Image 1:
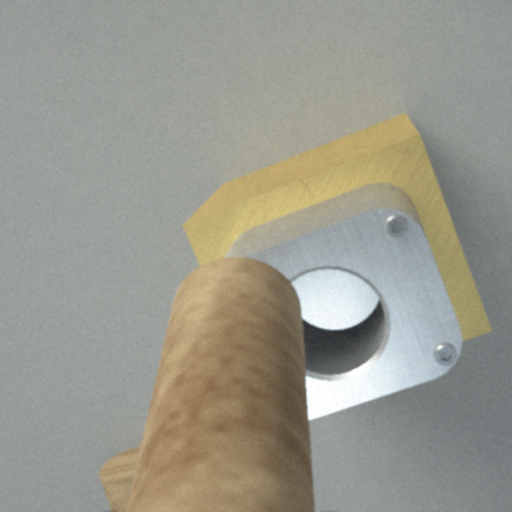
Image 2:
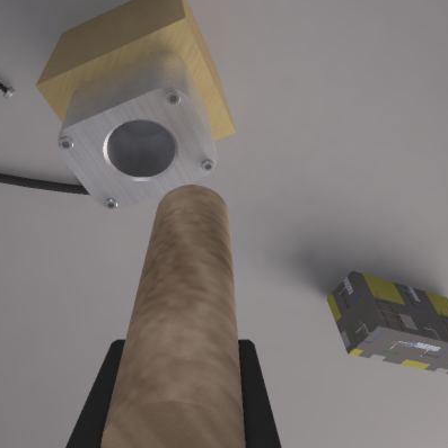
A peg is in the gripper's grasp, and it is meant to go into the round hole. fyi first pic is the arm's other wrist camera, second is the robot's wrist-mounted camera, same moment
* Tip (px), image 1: (237, 314)
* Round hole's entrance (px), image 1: (329, 324)
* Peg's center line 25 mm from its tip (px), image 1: (231, 386)
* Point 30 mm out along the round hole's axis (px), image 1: (323, 373)
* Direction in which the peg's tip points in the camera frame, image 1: [0.00, -0.42, 0.91]
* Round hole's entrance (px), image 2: (141, 151)
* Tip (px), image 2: (192, 217)
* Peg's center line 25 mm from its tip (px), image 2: (189, 256)
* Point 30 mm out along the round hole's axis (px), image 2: (139, 198)
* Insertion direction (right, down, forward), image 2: [-0.11, -0.60, 0.79]
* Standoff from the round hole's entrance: 28.7 mm
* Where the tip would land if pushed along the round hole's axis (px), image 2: (188, 172)
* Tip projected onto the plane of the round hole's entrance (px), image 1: (254, 276)
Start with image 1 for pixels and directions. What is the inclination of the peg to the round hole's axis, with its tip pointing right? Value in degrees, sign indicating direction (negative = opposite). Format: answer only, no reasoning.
-9
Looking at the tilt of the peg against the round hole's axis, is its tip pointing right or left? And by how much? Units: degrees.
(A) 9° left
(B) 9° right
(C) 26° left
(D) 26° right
A
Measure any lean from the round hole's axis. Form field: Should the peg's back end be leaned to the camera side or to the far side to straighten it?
The back end should be leaned 10° to the camera side.
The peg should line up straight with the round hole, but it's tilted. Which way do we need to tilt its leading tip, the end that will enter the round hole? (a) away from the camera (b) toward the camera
a
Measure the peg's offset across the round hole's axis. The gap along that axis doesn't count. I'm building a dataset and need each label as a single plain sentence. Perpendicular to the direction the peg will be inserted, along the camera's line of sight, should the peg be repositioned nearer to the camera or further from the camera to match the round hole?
It should be repositioned further from the camera.
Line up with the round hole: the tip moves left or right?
Right
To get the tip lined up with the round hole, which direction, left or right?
Right
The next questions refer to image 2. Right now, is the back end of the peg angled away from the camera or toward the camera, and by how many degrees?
Toward the camera, 12 degrees
